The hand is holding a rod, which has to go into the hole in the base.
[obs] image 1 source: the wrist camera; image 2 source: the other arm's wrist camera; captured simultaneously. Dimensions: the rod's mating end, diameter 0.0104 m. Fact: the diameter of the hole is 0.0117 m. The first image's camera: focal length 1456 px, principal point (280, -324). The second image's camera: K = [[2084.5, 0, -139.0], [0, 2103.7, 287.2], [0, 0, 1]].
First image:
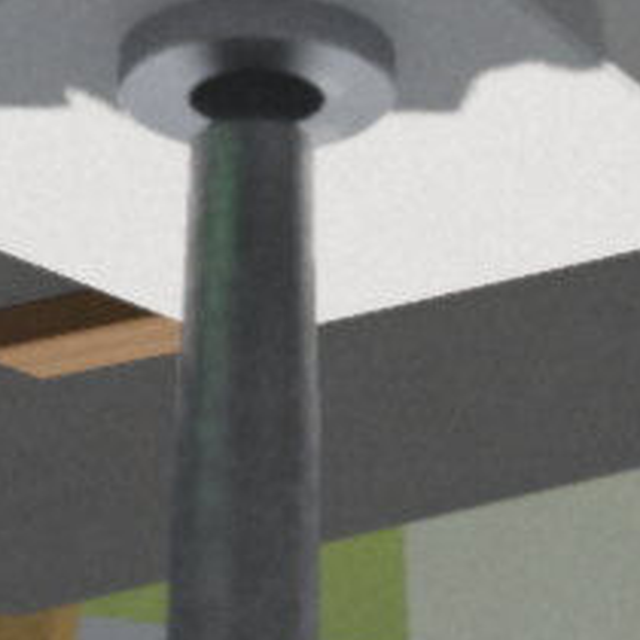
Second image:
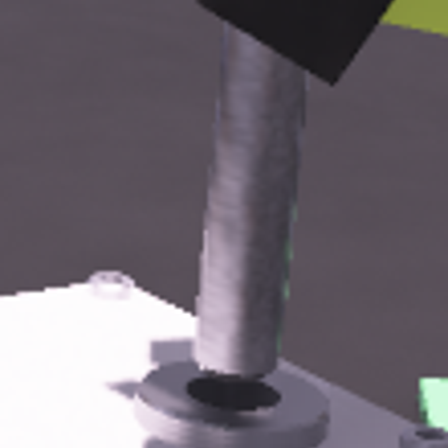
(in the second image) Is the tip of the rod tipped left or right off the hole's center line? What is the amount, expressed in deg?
0°
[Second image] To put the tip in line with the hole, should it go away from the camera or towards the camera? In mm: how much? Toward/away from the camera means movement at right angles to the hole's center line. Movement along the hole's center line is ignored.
0 mm
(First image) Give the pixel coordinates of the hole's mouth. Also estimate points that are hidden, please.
(256, 99)
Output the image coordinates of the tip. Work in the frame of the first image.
(252, 128)
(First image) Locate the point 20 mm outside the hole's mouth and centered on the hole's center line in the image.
(252, 351)
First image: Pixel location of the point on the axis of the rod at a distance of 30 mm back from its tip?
(245, 541)
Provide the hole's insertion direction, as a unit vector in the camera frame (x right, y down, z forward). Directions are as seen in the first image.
[0.00, -0.76, 0.65]
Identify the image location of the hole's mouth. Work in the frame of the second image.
(232, 392)
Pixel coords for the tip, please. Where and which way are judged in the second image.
(234, 372)
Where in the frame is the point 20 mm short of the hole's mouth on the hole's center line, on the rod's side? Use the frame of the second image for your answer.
(248, 234)
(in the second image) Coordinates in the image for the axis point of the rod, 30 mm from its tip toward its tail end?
(258, 131)
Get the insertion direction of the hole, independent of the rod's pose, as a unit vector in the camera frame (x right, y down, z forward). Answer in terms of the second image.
[-0.04, 0.95, 0.31]
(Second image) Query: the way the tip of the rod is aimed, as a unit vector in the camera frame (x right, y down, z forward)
[-0.04, 0.95, 0.31]
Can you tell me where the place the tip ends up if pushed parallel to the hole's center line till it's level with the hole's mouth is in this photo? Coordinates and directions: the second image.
(232, 391)
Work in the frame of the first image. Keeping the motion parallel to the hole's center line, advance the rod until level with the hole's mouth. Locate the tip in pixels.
(252, 99)
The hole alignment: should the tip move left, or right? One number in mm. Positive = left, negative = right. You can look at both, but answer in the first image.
0
